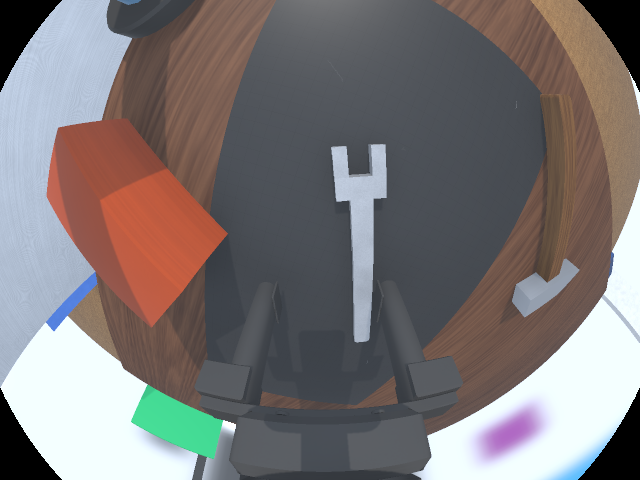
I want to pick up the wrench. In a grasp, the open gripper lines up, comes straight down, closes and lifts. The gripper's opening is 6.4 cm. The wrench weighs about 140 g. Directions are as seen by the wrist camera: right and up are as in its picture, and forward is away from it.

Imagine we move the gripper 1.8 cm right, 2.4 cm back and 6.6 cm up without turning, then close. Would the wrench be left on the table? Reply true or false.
false
